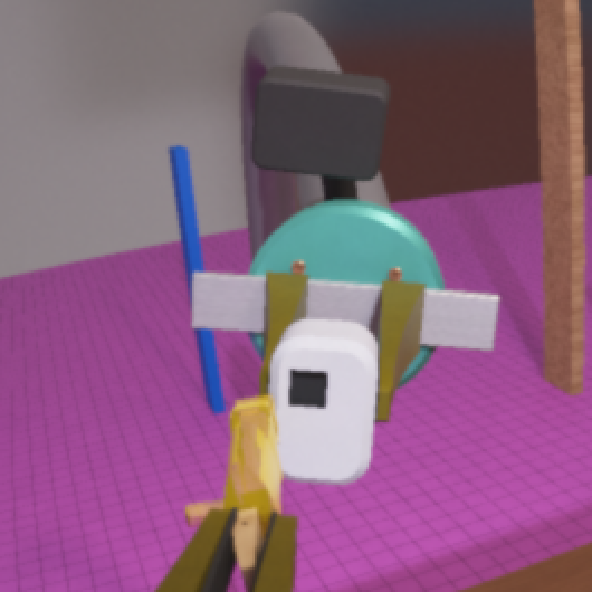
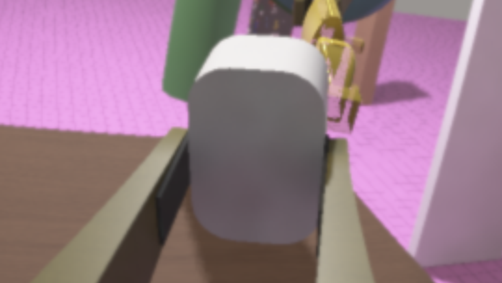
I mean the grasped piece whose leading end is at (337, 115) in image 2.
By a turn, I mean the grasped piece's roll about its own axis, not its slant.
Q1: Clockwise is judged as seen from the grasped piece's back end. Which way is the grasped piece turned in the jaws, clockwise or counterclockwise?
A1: Counterclockwise
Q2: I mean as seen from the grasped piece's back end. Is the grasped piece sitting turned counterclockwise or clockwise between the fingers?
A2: Counterclockwise
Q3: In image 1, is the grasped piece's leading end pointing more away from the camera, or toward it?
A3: Away
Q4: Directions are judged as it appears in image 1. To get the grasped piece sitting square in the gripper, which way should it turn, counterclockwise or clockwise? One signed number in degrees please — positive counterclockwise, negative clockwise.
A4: -12
